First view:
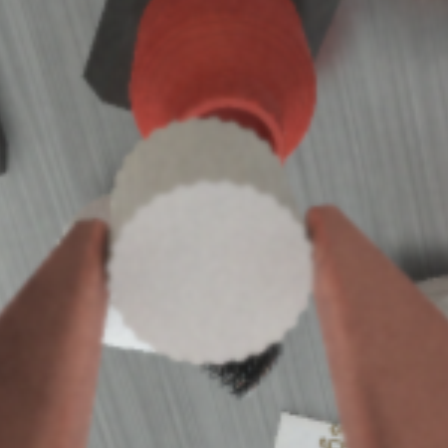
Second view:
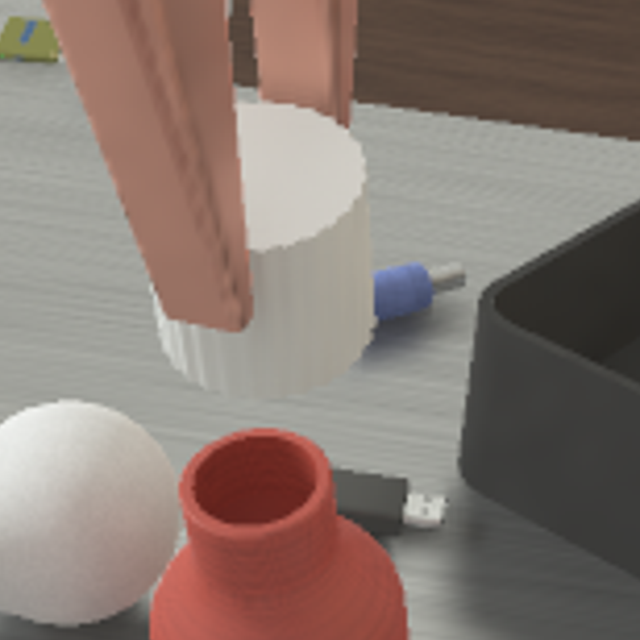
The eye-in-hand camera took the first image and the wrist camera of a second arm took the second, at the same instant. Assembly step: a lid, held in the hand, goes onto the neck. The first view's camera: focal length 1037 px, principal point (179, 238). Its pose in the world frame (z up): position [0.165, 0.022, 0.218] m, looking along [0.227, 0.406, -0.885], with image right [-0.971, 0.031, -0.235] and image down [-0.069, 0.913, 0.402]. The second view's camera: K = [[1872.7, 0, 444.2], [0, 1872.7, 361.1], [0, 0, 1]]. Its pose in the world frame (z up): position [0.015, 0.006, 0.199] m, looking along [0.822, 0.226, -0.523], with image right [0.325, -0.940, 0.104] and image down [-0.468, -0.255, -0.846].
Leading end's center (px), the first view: (200, 202)

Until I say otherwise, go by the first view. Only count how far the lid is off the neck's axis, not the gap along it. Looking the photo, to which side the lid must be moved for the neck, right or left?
Right

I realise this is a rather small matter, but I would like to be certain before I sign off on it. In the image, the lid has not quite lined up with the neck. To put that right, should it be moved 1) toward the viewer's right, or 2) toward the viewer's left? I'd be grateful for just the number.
1
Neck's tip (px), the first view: (227, 152)
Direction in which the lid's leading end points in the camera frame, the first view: [-0.04, -0.43, 0.90]

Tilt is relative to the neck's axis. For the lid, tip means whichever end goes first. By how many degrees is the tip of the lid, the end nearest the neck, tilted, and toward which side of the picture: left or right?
3° to the left

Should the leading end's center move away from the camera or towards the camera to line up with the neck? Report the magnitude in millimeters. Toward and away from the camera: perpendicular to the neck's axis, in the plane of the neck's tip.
Away, 3 mm
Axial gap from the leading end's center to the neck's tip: 24 mm
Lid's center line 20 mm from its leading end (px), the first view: (209, 264)
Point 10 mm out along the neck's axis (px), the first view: (229, 178)
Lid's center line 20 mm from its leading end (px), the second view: (253, 196)
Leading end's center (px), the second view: (268, 321)
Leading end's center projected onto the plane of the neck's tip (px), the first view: (199, 137)
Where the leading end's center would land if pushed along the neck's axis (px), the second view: (289, 460)
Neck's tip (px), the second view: (255, 479)
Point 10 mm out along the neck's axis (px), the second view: (245, 423)
